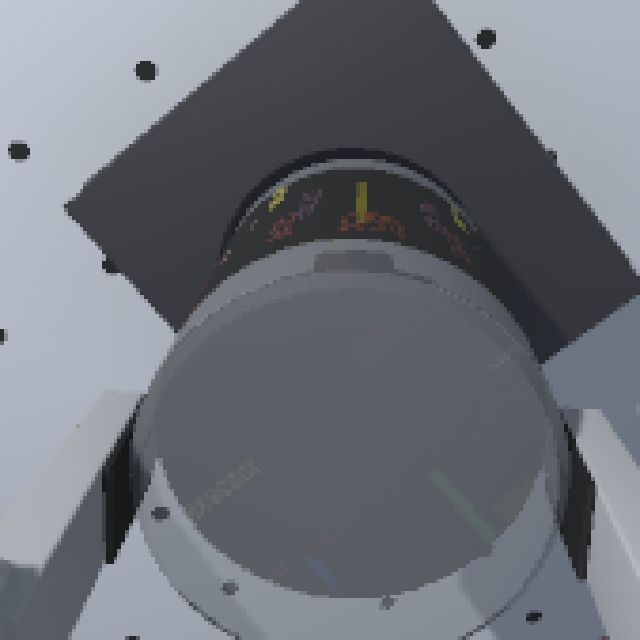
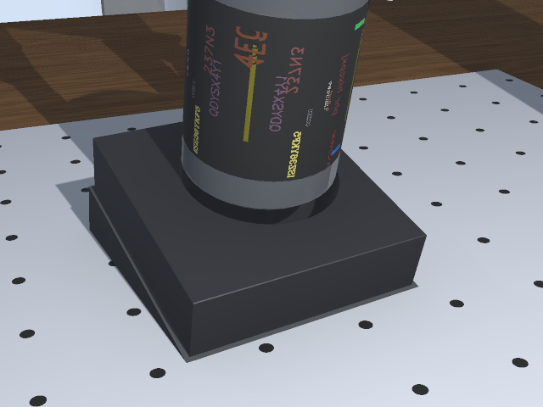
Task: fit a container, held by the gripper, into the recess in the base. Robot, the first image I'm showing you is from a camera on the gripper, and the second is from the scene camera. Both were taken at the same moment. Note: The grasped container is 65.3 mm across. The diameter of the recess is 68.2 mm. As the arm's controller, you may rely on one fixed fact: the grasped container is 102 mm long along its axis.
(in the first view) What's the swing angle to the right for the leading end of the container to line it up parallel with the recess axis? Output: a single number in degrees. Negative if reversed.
0
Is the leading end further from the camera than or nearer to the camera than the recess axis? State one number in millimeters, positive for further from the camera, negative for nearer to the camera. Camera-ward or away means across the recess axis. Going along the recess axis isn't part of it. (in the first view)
0
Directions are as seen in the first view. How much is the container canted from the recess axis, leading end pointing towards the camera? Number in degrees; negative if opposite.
0
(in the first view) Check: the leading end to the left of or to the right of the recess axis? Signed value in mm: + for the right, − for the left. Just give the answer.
1
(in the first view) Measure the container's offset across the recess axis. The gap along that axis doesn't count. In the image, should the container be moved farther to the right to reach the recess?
No
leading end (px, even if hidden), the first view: (356, 287)
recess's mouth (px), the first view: (351, 282)
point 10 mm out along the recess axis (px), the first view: (351, 294)
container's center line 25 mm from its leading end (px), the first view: (354, 320)
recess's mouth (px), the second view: (260, 172)
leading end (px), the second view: (258, 164)
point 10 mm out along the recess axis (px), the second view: (262, 153)
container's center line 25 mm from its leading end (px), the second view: (264, 113)
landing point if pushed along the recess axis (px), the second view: (257, 172)
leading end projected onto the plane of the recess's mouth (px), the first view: (356, 283)
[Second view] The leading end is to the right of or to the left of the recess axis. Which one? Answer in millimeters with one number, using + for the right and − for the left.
-1
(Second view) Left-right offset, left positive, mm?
1 mm
